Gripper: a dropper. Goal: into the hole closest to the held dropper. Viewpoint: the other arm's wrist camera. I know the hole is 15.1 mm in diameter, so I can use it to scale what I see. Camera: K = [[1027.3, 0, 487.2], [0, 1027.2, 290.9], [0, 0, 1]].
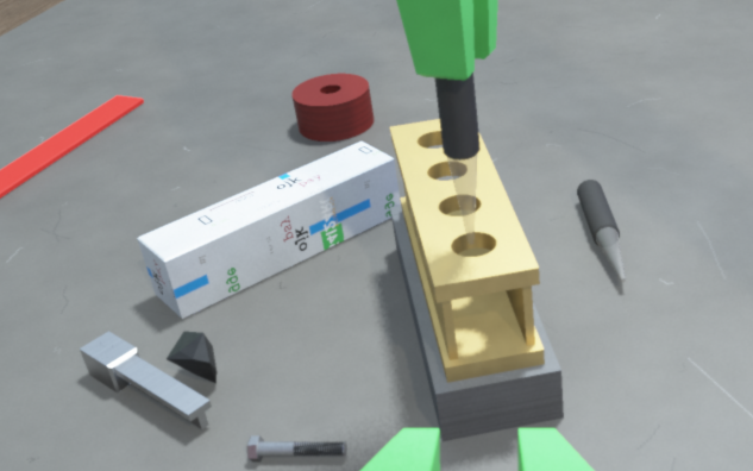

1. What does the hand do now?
It's lined up and straight, so guide it straight in.

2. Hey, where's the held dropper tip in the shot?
(471, 242)

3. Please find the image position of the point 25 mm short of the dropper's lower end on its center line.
(464, 175)

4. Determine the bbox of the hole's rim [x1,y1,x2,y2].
[450, 232, 496, 257]

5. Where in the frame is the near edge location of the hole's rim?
(475, 256)

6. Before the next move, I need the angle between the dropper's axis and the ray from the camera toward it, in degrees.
58

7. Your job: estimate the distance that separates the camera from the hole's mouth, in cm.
33.5 cm

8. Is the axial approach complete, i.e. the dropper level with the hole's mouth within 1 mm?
yes

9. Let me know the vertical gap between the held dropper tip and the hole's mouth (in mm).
0

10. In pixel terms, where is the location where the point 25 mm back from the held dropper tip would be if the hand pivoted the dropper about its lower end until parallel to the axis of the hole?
(464, 175)

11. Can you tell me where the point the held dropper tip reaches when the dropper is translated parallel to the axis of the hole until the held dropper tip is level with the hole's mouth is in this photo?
(471, 243)
